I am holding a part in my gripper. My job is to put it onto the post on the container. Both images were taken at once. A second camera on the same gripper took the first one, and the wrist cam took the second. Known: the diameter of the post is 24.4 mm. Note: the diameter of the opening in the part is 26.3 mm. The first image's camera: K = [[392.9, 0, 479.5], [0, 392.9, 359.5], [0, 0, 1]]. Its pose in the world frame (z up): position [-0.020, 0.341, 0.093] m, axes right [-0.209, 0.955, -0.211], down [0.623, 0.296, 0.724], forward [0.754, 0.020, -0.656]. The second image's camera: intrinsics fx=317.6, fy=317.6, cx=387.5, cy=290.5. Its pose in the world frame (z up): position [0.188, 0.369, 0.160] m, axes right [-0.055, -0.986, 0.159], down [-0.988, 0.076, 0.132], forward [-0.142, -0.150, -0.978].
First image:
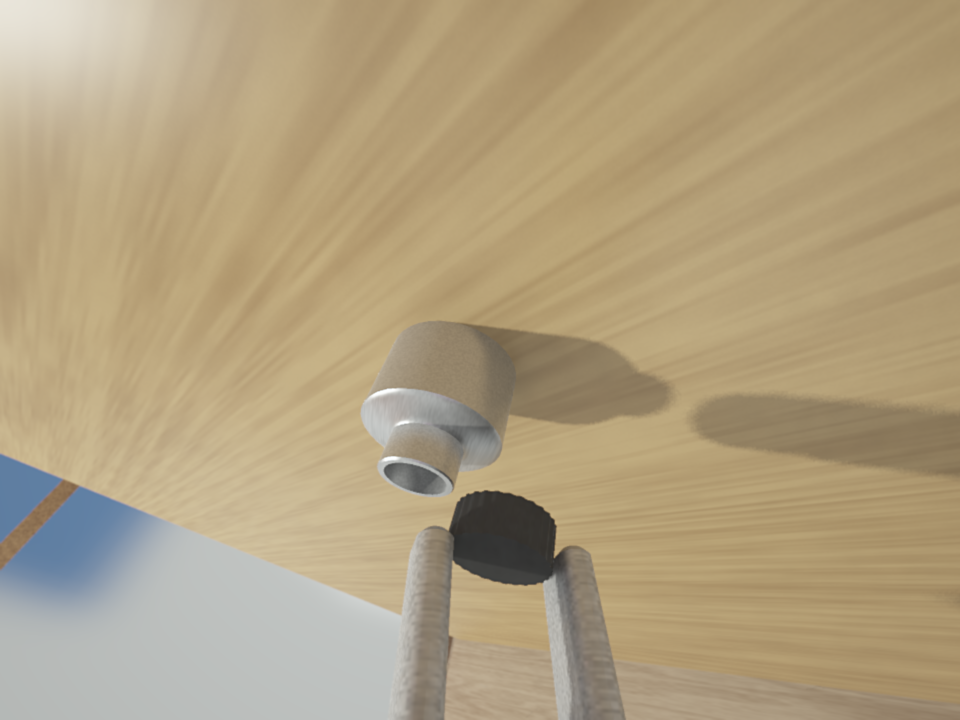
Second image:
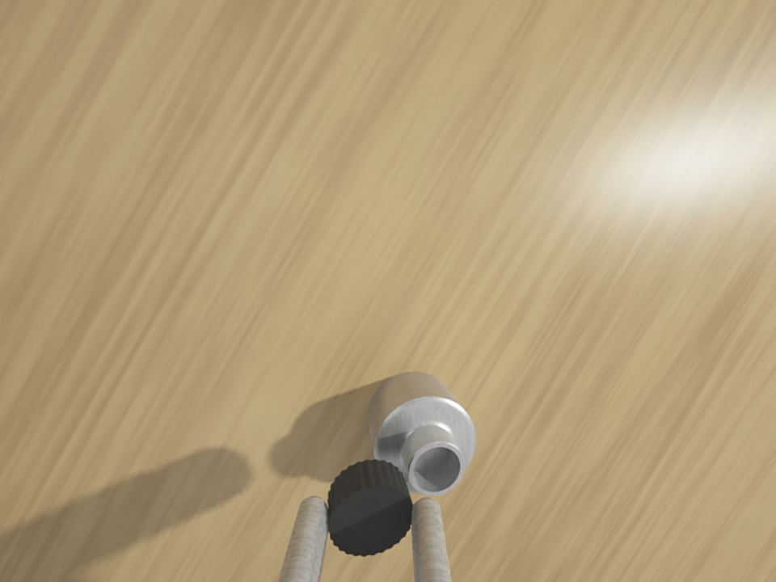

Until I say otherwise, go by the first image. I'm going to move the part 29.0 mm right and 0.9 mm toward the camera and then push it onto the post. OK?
No. That move goes the wrong way. Swing the part's back end 6 deg away from the camera, pivoting on its leading end. Shift the part 29.0 mm left and 0.9 mm toward the camera. Then push it straight on.
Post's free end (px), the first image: x=415, y=479
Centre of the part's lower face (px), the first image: x=504, y=519
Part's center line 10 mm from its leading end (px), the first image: x=498, y=553
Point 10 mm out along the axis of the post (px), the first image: x=403, y=511
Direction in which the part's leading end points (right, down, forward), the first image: [0.23, -0.64, 0.74]
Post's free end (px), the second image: x=437, y=469
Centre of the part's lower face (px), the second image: x=367, y=492
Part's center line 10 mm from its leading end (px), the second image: x=371, y=516
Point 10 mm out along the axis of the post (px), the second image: x=445, y=487
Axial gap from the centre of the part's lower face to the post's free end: 4.2 mm
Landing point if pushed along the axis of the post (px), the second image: x=366, y=484
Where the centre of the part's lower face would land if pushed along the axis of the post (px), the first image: x=507, y=505
